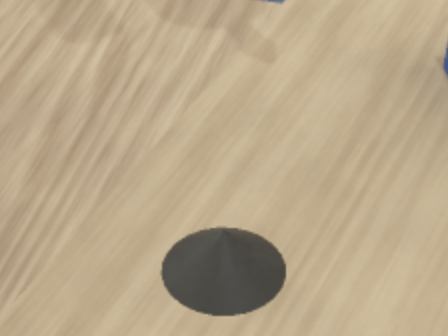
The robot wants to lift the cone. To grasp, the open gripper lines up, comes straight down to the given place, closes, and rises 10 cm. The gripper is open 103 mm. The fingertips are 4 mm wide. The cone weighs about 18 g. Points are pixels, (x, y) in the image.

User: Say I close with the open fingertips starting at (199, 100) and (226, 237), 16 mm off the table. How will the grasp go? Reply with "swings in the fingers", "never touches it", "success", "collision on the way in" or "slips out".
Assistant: collision on the way in
